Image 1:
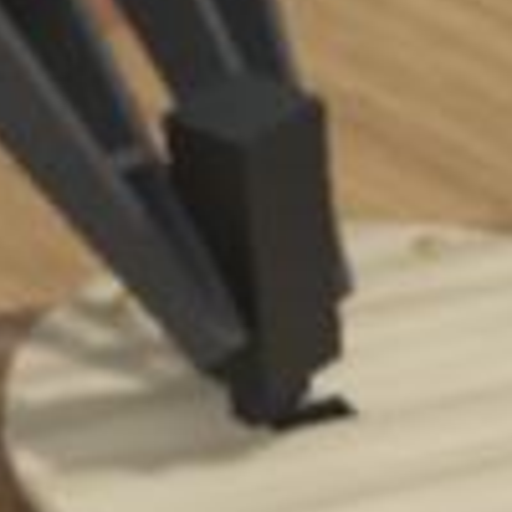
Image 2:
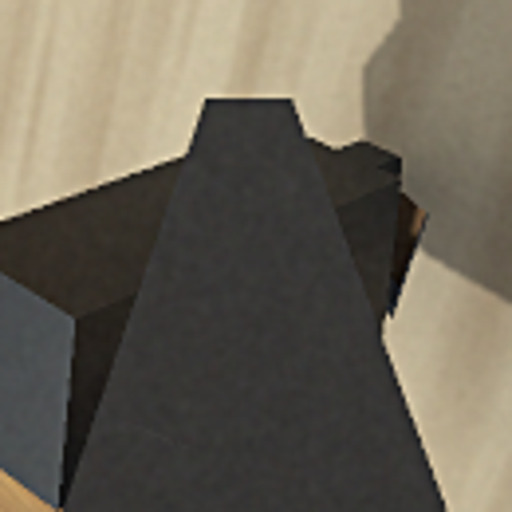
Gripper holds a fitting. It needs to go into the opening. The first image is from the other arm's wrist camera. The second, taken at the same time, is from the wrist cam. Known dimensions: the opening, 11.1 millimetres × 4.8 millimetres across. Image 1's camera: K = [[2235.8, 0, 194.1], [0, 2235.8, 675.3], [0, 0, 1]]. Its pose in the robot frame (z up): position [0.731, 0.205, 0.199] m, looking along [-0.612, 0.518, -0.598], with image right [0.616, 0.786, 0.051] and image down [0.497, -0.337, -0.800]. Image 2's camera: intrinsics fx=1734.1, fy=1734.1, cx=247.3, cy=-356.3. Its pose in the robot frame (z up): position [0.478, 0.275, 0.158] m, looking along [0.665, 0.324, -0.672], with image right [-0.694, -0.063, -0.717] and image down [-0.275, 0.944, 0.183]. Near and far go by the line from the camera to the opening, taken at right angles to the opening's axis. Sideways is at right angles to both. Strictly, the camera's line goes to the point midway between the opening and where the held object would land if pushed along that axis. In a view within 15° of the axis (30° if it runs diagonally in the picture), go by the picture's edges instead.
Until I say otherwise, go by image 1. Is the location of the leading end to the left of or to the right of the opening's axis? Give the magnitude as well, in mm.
Left, 4.4 mm

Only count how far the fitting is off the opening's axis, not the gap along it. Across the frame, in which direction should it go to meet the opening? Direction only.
right

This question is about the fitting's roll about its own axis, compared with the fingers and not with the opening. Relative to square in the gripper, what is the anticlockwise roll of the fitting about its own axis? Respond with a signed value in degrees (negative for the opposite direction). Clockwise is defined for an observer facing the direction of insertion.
0

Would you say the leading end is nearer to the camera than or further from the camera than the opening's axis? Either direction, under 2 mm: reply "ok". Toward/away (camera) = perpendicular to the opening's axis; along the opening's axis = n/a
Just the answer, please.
Nearer

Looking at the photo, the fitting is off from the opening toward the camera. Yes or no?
Yes

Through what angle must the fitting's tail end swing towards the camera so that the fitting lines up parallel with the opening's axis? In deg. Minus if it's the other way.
-5

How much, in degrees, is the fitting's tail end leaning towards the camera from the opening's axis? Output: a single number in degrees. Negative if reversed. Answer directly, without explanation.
5

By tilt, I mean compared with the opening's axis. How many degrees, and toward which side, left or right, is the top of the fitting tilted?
9 degrees, left

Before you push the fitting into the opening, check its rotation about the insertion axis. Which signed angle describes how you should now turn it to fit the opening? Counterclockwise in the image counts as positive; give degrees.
-18°

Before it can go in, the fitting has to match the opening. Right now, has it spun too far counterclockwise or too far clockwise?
counterclockwise

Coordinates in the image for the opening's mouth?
(308, 413)

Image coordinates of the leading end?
(272, 407)

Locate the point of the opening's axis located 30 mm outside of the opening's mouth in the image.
(329, 187)

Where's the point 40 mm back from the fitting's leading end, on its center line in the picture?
(242, 107)

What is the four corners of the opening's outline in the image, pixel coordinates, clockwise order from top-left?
(259, 412), (337, 396), (356, 414), (277, 431)

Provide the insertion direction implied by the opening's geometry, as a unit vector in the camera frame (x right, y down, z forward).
[-0.05, 0.80, 0.60]

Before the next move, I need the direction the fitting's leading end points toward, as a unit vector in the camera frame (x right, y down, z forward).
[0.11, 0.75, 0.65]

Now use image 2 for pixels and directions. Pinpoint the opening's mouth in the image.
(384, 244)

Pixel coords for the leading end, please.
(377, 205)

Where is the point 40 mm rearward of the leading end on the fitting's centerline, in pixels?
(3, 370)

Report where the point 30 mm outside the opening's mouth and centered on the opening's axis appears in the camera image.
(112, 414)

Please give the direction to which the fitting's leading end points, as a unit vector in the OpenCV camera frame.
[0.67, -0.03, 0.74]

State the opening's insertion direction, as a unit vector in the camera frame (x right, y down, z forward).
[0.72, -0.18, 0.67]

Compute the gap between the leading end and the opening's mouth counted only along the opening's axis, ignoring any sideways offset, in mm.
2.3 mm

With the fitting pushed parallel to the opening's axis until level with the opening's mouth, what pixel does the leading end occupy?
(395, 194)

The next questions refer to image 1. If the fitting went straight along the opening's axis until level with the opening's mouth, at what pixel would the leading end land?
(271, 423)
